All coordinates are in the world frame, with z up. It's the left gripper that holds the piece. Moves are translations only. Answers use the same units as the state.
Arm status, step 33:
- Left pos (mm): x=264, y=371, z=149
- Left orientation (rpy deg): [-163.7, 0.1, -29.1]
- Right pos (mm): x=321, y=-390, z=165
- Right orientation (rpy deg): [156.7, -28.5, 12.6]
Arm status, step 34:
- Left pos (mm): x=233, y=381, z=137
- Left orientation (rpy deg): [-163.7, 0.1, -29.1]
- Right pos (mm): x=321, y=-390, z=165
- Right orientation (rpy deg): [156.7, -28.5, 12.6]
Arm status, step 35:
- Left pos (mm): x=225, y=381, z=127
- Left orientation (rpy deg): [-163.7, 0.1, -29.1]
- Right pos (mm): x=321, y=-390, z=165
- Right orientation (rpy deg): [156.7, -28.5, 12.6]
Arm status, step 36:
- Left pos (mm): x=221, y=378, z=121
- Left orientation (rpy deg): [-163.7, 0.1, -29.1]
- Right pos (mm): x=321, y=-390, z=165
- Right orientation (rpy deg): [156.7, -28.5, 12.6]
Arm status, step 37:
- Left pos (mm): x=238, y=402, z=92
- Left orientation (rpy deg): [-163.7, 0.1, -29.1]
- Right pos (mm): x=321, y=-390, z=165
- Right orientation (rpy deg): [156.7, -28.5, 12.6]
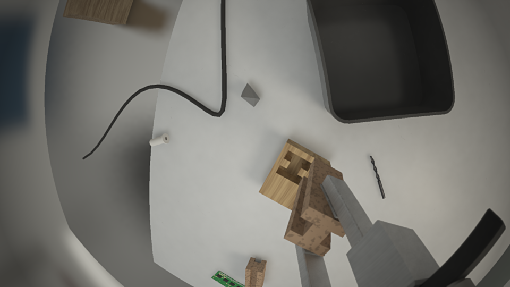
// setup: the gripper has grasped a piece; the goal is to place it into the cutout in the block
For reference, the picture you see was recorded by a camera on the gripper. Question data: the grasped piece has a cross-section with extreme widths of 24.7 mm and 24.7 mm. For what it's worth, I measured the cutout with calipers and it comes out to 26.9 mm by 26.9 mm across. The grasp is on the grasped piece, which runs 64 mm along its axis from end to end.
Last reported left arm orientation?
[-163.7, 0.1, -29.1]
